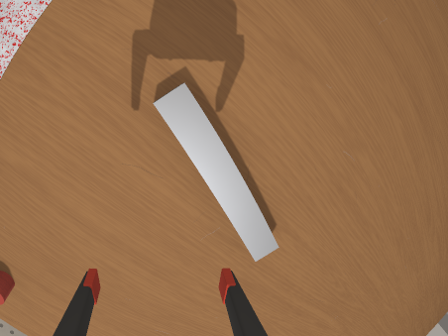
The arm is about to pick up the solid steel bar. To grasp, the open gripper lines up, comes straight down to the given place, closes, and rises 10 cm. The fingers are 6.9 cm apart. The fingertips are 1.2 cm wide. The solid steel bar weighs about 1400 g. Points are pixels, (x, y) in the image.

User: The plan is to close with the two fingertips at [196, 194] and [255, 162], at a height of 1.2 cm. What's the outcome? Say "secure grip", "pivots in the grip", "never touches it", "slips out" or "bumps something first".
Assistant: secure grip
